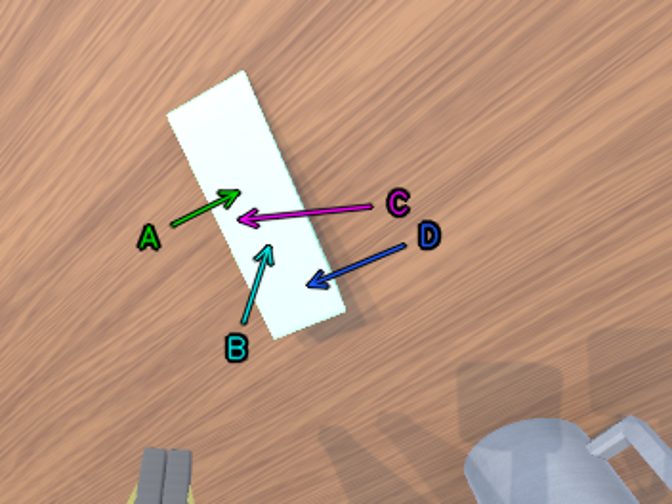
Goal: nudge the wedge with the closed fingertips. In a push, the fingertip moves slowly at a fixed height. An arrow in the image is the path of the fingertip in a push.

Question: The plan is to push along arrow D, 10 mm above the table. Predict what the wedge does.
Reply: It slides, and turns clockwise by about 20° (seen from above).
